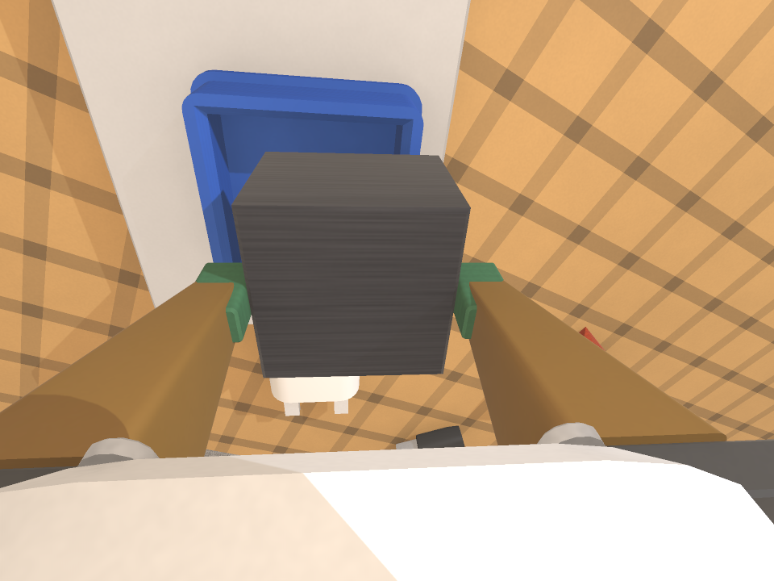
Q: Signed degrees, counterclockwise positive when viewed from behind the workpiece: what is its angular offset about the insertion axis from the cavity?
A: +2
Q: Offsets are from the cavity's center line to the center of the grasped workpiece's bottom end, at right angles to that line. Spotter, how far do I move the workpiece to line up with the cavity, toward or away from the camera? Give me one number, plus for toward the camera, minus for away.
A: +2 mm
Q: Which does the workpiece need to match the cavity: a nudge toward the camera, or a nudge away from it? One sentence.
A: It needs a nudge toward the camera.
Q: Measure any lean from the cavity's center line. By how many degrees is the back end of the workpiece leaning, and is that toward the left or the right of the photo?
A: 2°, toward the left.
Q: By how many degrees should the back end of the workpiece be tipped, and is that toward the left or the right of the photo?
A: 2°, toward the right.
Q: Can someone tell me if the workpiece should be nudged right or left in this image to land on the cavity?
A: It should be nudged left.
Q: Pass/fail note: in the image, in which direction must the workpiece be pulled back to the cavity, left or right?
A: Left
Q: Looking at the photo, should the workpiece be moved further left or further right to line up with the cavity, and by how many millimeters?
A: Further left, 11 mm
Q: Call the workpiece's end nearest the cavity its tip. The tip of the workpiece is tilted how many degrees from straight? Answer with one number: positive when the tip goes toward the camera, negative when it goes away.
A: -3°
